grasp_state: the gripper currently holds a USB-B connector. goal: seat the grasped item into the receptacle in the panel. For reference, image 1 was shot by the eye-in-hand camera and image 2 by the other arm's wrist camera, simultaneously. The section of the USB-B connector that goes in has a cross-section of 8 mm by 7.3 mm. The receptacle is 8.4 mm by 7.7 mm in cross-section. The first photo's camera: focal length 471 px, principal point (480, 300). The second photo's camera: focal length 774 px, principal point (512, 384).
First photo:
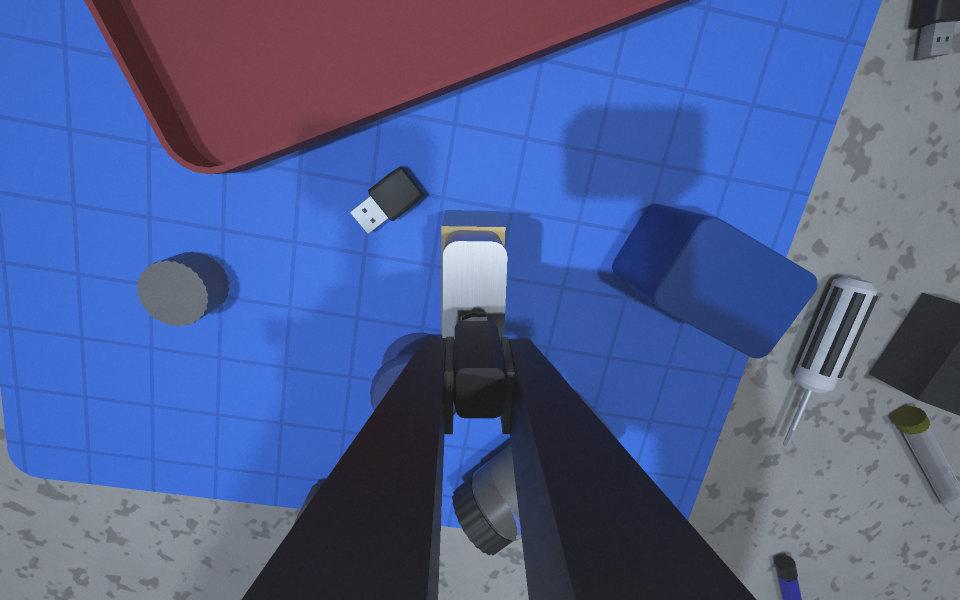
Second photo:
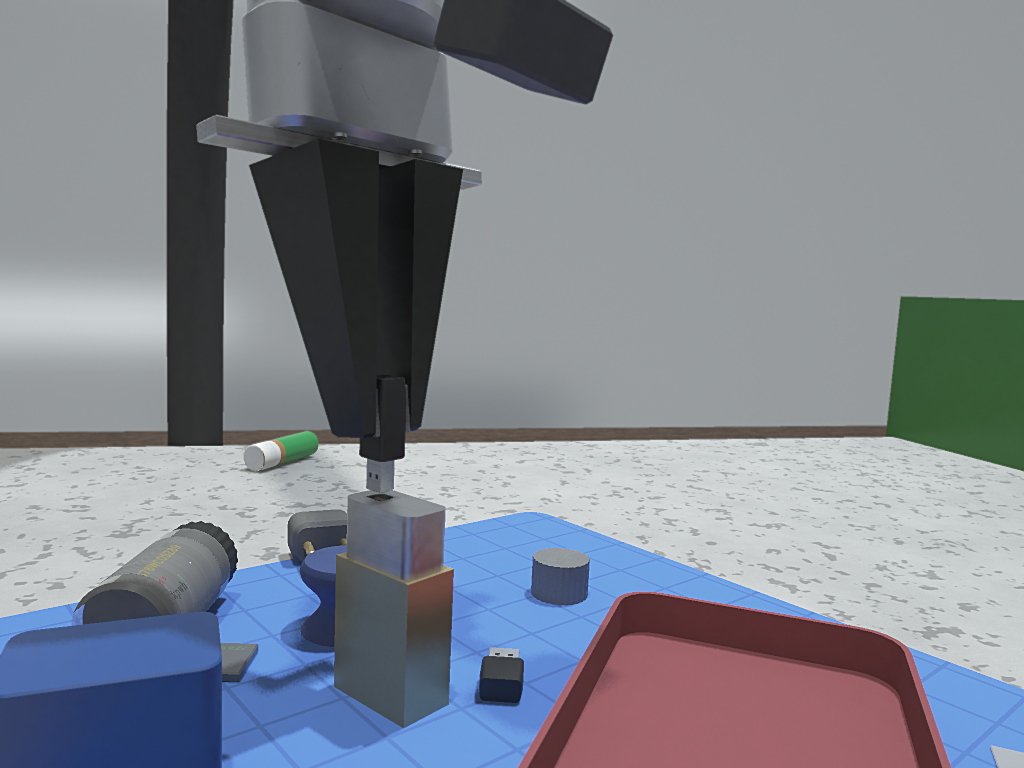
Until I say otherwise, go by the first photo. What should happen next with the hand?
It's lined up and straight, so slide it straight in.

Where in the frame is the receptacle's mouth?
(474, 325)

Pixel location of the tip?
(474, 329)

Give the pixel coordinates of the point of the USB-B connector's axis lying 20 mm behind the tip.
(476, 355)

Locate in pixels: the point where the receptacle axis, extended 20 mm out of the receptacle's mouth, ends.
(476, 351)

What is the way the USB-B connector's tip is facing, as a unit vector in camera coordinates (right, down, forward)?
[-0.04, -0.29, 0.96]

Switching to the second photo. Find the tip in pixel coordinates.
(381, 489)

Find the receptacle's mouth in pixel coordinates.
(380, 497)

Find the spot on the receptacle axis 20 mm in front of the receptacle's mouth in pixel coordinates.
(382, 443)

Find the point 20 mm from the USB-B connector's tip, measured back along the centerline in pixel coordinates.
(382, 435)

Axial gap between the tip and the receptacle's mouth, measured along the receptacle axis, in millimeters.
3 mm

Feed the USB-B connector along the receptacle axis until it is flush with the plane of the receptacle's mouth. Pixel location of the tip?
(380, 497)

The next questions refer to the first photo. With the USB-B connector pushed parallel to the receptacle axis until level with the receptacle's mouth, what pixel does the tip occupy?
(474, 325)

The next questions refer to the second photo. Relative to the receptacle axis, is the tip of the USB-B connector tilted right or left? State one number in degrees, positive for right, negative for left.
0
